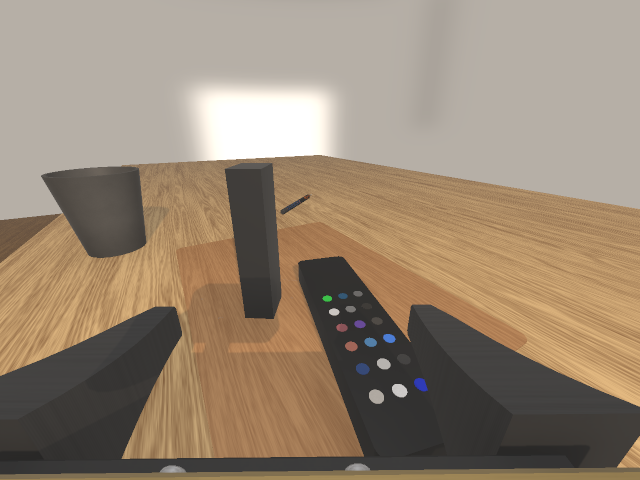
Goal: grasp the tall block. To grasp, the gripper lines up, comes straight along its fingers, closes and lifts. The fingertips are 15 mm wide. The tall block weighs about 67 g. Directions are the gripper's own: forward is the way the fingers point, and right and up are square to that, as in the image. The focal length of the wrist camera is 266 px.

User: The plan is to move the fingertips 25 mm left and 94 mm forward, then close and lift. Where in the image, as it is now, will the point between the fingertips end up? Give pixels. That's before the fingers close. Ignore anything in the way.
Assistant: [271, 234]

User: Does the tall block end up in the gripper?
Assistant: Yes

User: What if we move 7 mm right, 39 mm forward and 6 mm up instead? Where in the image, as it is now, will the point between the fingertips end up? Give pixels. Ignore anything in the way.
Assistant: [312, 262]

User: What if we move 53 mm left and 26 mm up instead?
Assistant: [147, 264]

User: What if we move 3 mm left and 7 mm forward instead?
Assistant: [288, 309]

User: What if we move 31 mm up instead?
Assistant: [290, 251]
